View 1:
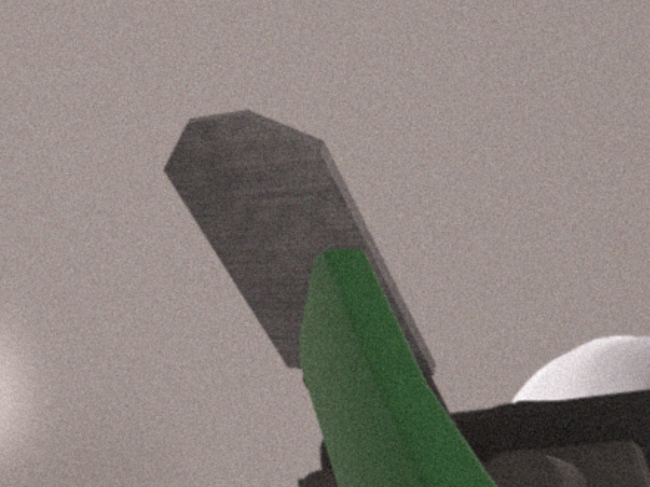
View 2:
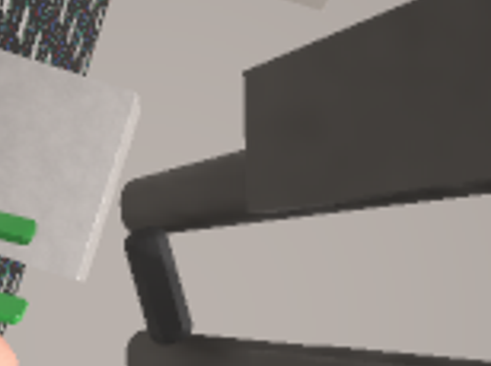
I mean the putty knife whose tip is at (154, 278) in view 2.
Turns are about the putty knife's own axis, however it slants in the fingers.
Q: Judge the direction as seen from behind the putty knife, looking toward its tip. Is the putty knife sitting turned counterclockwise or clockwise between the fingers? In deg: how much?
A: Counterclockwise, 14°
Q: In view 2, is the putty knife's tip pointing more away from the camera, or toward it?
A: Away
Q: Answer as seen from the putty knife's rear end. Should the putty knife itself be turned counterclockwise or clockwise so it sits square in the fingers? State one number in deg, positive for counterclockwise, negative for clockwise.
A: -14
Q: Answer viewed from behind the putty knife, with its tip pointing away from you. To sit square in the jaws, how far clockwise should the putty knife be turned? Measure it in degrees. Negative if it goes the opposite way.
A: 14
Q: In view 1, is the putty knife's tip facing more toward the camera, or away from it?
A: Toward
